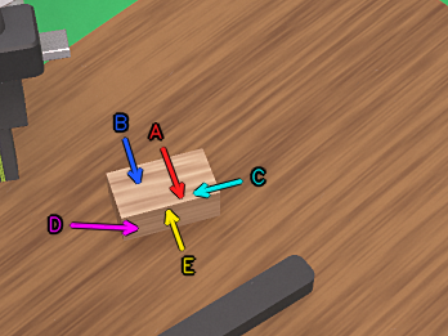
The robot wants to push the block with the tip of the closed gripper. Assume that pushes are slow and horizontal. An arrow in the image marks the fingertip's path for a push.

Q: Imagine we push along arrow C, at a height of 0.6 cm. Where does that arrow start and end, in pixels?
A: From (240, 181) to (196, 192)

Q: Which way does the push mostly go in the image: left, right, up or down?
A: left

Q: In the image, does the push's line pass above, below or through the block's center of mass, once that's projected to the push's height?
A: Through it

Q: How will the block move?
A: It slides along with almost no turn.
